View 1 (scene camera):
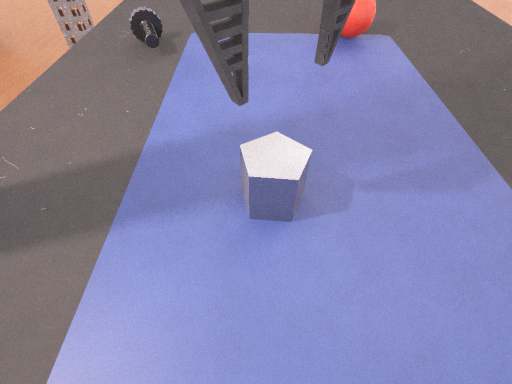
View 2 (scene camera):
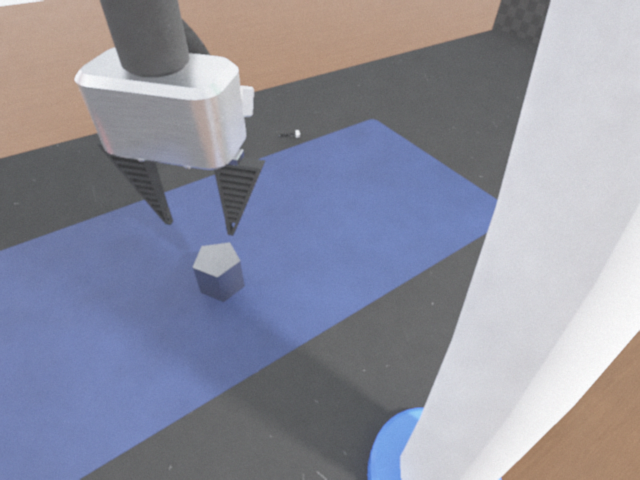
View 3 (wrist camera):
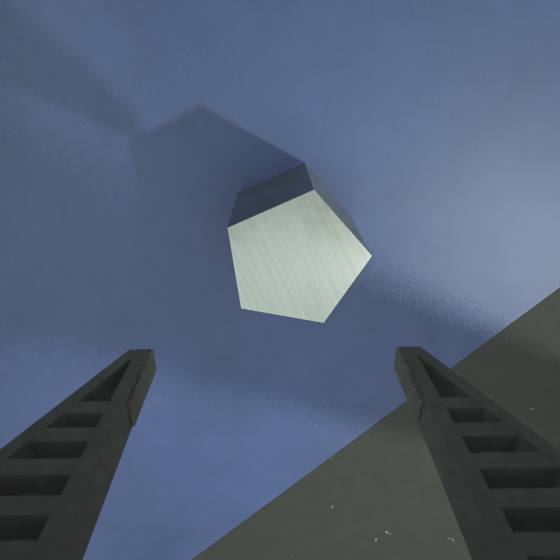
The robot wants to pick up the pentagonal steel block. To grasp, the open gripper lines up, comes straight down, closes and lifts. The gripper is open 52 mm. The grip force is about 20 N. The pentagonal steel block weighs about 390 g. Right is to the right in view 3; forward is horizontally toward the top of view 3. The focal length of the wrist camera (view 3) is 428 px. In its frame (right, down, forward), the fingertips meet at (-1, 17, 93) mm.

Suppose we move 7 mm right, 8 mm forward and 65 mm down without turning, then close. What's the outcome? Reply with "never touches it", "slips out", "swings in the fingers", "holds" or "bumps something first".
holds

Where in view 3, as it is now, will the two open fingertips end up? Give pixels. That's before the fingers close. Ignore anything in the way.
(220, 226) and (370, 225)
